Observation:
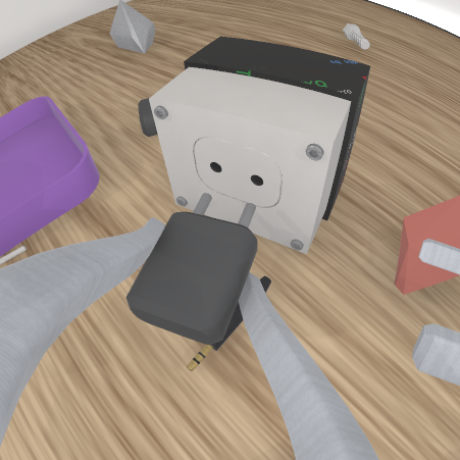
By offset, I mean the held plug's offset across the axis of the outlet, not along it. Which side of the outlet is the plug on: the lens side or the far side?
the far side
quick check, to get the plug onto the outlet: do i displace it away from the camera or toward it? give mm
toward the camera, 4.4 mm
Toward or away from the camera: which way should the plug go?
Toward the camera
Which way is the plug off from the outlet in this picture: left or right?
right
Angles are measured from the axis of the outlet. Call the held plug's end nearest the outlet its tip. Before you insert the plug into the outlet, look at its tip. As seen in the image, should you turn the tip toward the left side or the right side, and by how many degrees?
The right side, 7 degrees
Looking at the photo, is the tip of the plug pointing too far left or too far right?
It's pointing too far left.
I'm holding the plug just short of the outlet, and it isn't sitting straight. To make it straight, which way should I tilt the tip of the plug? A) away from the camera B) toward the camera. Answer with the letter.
B
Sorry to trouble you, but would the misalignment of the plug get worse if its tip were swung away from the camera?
Yes
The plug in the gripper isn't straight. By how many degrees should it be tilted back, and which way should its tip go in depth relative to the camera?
3°, tip toward the camera
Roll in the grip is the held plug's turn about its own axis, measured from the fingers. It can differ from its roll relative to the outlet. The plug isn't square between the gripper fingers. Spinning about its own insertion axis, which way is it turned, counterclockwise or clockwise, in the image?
counterclockwise
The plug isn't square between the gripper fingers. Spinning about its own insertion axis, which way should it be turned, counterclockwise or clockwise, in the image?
clockwise
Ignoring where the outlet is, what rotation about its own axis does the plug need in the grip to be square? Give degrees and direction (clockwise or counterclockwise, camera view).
29° clockwise
